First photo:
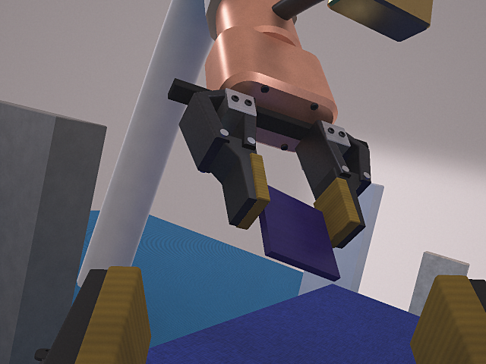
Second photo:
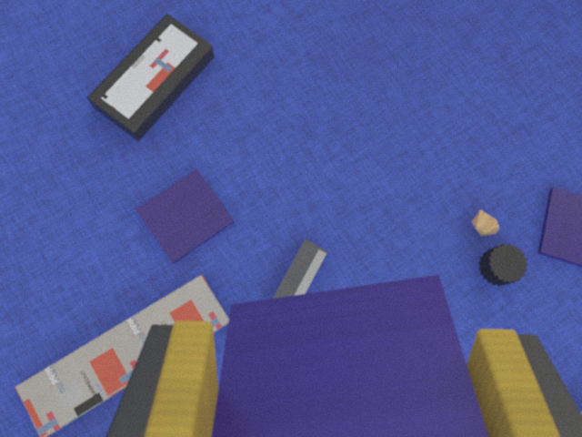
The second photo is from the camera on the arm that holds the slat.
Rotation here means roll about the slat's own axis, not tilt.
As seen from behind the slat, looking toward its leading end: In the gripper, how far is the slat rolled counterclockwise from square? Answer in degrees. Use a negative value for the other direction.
+13
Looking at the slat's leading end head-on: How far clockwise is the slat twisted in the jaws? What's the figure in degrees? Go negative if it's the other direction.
+13
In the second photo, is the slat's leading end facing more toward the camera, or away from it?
Away
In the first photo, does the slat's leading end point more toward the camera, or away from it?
Toward
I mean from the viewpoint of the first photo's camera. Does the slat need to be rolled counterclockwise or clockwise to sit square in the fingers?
Counterclockwise
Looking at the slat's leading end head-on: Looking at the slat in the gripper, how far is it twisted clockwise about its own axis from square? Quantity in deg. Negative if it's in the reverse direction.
+13
